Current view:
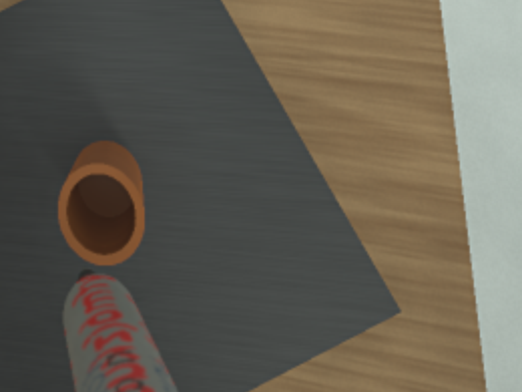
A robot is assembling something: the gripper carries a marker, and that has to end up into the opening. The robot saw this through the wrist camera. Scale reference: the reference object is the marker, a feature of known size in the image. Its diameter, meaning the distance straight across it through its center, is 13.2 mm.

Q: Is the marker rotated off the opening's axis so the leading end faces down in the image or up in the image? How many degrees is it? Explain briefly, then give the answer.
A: Leading end at [84, 270]
50 mm back along its center line: [116, 368]
If it were straight, that would be at [63, 369]
The difference has a component of 3.0 px up in the image
At about 8.54 px/mm, that's 3.0 / 8.54 = 0.4 mm
Its tail end leans asin(0.4 / 50) = 0° that way
=> 0 deg

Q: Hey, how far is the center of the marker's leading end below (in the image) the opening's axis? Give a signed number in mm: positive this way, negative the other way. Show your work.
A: Leading end at [84, 270], opening at [100, 213]
Gap along the axis ≈ 34.8 mm
Pushed straight in, it lands at [92, 230]
Its miss has a component of 18.0 px down in the image
Scale that way ≈ 4.5 px/mm
Offset = 18.0 / 4.5 = 4.0 mm
=> 4.0

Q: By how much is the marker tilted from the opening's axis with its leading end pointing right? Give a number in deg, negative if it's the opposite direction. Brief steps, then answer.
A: Leading end at [84, 270]
50 mm back along its center line: [116, 368]
If it were straight, that would be at [63, 369]
The difference has a component of 53.4 px right
At about 6.74 px/mm, that's 53.4 / 6.74 = 7.9 mm
Its tail end leans asin(7.9 / 50) = 9° that way, so its leading end points left
=> -9

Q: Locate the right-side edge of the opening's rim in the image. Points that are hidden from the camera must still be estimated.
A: [135, 214]

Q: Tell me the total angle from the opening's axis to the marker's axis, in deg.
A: 9 deg
